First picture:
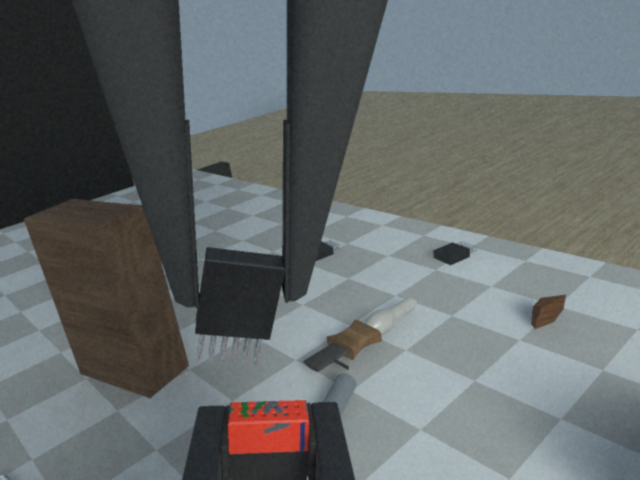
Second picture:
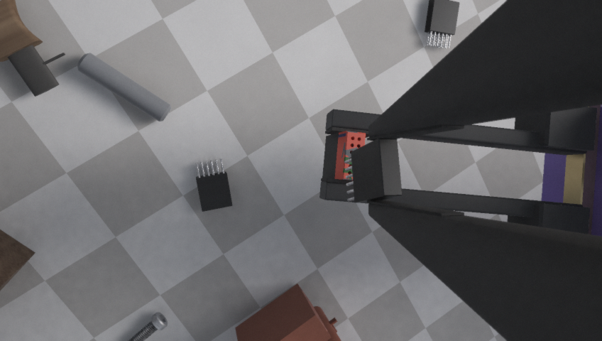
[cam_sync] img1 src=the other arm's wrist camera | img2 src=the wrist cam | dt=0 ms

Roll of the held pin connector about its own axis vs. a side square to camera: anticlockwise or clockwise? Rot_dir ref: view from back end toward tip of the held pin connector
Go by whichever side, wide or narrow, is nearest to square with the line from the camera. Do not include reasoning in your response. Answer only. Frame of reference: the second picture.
Clockwise

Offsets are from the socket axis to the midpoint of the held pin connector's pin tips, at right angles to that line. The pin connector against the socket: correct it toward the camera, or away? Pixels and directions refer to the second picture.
away

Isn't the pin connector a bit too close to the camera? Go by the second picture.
Yes

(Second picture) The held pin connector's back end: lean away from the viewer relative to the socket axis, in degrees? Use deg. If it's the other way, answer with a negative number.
4

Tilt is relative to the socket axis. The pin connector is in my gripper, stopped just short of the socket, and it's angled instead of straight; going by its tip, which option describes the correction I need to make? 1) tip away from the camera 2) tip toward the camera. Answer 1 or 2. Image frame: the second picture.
1

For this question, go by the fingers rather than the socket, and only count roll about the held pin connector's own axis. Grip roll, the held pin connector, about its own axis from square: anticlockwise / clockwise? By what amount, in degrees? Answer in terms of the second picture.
0°

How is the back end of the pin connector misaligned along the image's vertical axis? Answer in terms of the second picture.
Tilted up

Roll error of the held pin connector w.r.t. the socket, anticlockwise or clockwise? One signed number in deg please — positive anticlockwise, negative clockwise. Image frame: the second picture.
5

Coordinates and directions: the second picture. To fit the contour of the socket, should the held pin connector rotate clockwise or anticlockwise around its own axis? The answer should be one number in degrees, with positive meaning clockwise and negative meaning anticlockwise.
5

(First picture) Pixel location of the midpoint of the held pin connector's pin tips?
(227, 357)

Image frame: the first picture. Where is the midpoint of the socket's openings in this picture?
(268, 410)

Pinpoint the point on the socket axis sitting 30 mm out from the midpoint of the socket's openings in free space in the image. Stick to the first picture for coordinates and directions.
(268, 292)

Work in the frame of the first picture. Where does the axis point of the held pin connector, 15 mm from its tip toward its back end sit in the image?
(237, 301)

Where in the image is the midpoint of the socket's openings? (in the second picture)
(354, 156)

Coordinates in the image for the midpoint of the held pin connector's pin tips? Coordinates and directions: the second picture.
(350, 180)

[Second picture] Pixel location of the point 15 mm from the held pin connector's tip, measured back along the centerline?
(372, 173)

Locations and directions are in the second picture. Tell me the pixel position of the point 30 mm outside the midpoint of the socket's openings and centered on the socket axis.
(393, 152)

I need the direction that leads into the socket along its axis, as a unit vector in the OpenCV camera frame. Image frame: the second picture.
[-0.26, 0.00, 0.97]

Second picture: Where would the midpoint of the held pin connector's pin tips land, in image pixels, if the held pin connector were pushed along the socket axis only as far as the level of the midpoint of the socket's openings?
(339, 180)

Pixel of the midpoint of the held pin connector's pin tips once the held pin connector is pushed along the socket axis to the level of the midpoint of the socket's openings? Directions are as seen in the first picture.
(228, 397)
